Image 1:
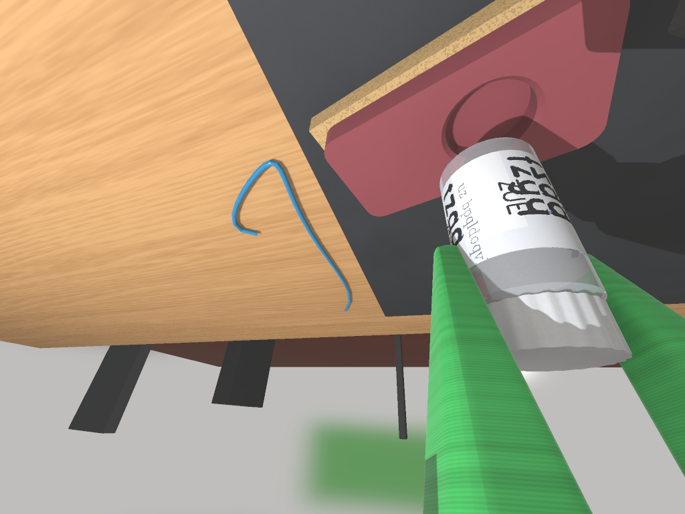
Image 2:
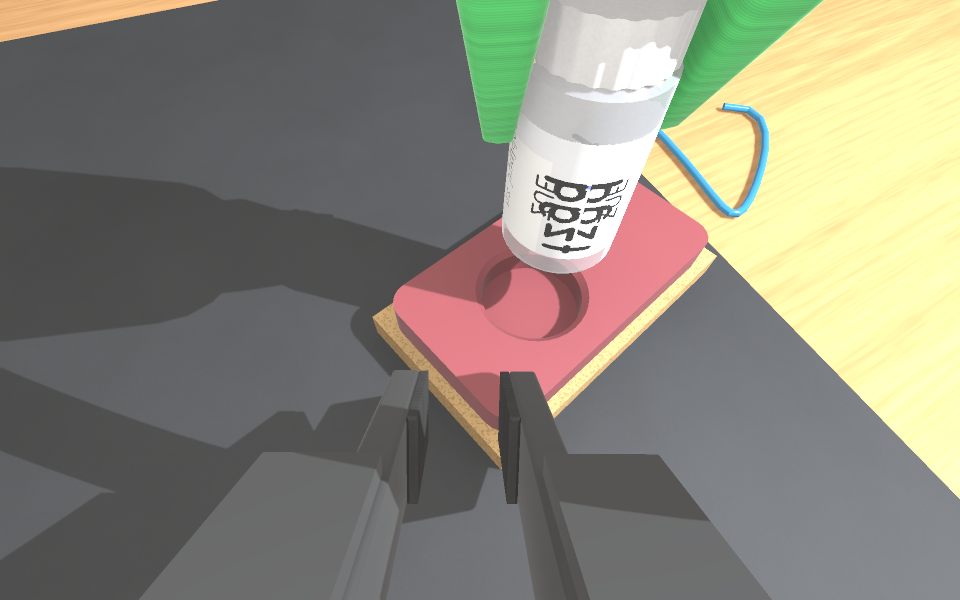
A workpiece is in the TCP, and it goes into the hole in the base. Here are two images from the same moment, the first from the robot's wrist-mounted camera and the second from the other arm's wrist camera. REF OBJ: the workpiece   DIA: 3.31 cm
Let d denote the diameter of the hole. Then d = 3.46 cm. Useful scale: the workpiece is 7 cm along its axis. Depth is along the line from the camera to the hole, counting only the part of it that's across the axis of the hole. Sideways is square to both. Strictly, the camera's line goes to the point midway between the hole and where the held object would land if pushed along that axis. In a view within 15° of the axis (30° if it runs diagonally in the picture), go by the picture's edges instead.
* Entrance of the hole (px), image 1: (489, 126)
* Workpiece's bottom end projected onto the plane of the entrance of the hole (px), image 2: (544, 277)
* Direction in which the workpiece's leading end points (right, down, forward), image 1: [0.06, -0.85, 0.52]
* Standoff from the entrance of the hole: 23 mm
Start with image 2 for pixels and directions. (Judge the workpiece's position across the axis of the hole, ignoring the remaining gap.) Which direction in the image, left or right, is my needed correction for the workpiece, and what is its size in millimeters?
Left, 3 mm
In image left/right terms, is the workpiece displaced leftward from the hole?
No
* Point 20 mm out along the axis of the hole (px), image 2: (540, 254)
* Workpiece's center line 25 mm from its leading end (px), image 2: (571, 169)
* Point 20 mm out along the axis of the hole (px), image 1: (502, 157)
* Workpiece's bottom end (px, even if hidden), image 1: (483, 172)
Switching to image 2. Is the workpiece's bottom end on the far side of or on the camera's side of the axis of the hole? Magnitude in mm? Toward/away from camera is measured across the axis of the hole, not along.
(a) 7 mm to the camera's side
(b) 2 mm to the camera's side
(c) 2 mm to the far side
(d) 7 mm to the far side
d
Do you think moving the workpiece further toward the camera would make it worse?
No
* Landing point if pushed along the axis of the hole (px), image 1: (471, 136)
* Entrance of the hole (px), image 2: (532, 290)
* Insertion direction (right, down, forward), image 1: [0.06, -0.85, 0.52]
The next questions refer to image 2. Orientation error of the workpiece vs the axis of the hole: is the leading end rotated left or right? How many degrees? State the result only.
0.0°
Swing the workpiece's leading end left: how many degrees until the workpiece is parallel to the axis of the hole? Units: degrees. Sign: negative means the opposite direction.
0.0
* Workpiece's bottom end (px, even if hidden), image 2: (555, 233)
